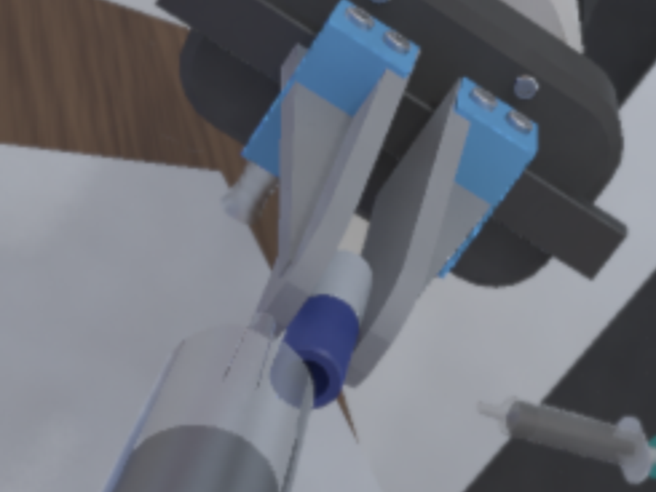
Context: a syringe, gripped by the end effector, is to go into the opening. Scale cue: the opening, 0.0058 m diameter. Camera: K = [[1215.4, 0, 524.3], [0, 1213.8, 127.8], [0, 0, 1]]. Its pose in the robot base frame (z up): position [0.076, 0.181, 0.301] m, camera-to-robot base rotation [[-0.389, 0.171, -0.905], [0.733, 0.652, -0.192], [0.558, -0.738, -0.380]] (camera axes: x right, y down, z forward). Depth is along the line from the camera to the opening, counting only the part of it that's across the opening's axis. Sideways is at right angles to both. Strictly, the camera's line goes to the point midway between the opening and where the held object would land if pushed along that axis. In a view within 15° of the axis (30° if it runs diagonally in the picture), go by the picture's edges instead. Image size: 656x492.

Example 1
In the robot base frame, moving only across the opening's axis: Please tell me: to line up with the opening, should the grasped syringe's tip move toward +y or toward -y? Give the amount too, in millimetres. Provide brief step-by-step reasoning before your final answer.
Move to the right ≈ 7.5 mm, along [-0.40, 0.89, 0.20]
Move away from the viewer ≈ 5.4 mm, along [0.02, 0.23, -0.97]
y: 7.5 × 0.89 + 5.4 × 0.23 = 7.9 mm
Final answer: 7.9 mm +y
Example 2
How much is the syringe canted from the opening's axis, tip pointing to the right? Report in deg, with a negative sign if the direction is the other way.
-2
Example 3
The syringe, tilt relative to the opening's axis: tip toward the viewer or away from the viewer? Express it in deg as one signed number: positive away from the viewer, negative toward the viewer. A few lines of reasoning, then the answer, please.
Tip at [262, 323]
30 mm back along its center line: [209, 467]
If it were straight, that would be at [195, 470]
The difference has a component of 6.9 px toward the viewer
At about 8.48 px/mm, that's 6.9 / 8.48 = 0.8 mm
Its back end leans asin(0.8 / 30) = 2° that way, so its tip points away from the viewer
Final answer: 2
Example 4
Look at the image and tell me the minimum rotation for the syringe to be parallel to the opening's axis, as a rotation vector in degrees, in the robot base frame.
[-1, 2, -2]
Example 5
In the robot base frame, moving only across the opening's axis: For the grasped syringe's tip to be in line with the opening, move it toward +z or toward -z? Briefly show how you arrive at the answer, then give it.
Move to the right ≈ 7.5 mm, along [-0.40, 0.89, 0.20]
Move away from the viewer ≈ 5.4 mm, along [0.02, 0.23, -0.97]
z: 7.5 × 0.2 + 5.4 × -0.97 = -3.7 mm
Final answer: -z
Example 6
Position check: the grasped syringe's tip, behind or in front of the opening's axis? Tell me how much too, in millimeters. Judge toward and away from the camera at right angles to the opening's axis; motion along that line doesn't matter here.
5.4 mm in front
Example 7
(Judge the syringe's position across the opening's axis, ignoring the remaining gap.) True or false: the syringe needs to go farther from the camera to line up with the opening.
True
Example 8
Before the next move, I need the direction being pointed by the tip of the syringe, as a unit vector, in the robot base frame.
[-0.90, -0.41, -0.14]
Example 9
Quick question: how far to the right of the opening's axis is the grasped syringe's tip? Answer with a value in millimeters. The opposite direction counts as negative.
-7.5
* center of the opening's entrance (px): [305, 379]
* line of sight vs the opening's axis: 33°
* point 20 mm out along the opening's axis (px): [271, 476]
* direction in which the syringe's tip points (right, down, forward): [-0.03, -0.32, 0.95]
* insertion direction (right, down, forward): [0.01, -0.33, 0.94]
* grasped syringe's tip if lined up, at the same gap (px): [305, 380]
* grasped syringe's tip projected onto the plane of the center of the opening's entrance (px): [262, 322]
